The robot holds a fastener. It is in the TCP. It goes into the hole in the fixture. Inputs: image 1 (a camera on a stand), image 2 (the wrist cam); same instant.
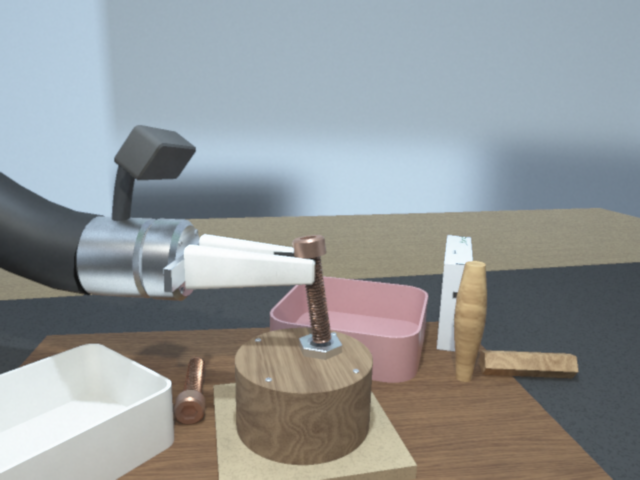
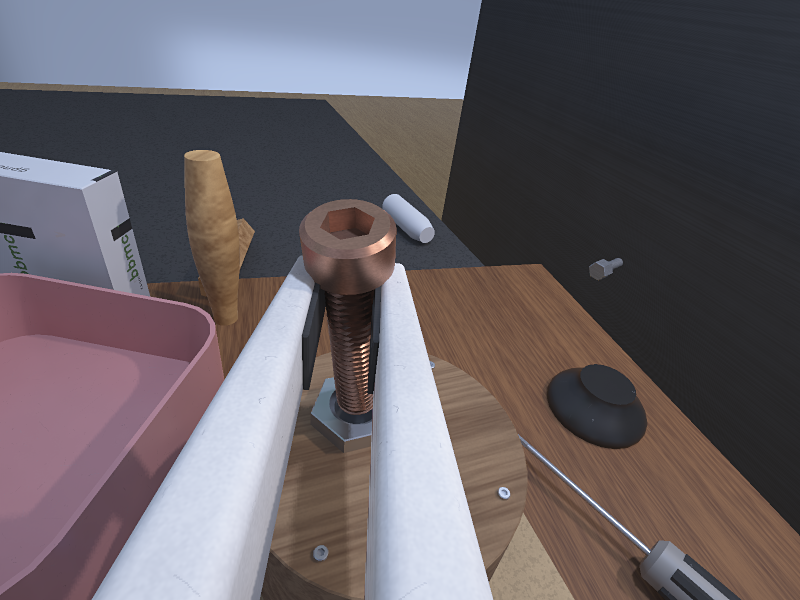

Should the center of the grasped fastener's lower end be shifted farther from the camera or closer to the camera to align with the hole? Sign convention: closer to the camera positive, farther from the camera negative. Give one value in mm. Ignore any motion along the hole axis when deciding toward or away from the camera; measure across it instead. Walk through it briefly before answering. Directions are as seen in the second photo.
The second photo: tip at (357, 397), hole at (356, 402)
The first photo: tip at (322, 339), hole at (320, 341)
Let g be the gap along the axis, d the offset away from the second photo's camera, and s the offset to the right in the second photo
s ≈ 0.0 mm
In the second photo it looks 1.9 mm out along the axis: 0.65 g + 0.76 d = 1.9
In the first photo it looks 1.3 mm out along the axis: 0.9 g - 0.04 d - 0.43 s = 1.3
Solving: g = 1.5 mm, d = 1.2 mm
Answer: 1.2
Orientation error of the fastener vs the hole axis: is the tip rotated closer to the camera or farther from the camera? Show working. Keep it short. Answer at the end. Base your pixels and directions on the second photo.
If it were straight, the fastener would be seen about 41° from end-on
It's seen about 32° from end-on
Its top leans 41 - 32 = 9° closer to the camera, so its tip points farther from the camera
Answer: Farther
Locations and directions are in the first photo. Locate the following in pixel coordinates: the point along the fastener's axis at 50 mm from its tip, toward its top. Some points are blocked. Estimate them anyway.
(313, 278)
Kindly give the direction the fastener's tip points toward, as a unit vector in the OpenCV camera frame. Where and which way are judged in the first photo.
[0.13, 0.98, 0.16]
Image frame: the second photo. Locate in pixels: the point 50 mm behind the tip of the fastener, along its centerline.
(352, 308)
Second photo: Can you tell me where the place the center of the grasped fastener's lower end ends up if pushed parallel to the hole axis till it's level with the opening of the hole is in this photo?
(356, 400)
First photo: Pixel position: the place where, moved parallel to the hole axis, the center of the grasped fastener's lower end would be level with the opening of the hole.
(322, 341)
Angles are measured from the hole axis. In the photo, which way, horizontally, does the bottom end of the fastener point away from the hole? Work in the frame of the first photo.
Right
